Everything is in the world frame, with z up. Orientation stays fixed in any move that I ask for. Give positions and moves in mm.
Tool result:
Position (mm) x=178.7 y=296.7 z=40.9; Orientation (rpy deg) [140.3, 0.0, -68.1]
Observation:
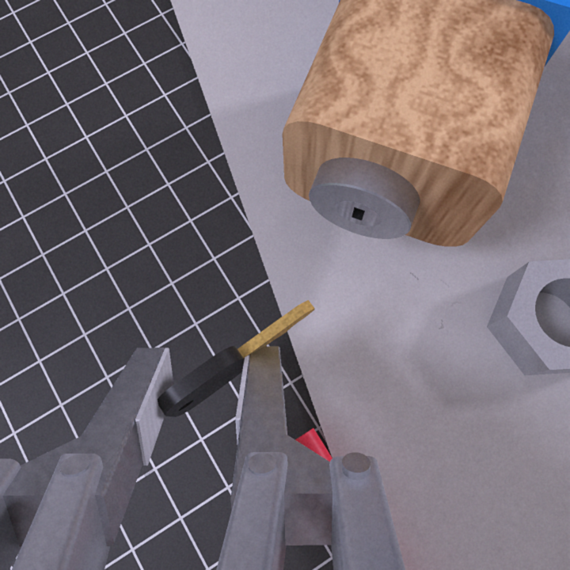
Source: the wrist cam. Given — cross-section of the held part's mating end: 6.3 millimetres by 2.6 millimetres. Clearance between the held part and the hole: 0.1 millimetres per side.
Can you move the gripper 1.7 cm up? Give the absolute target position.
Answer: x=178.7 y=296.7 z=57.9
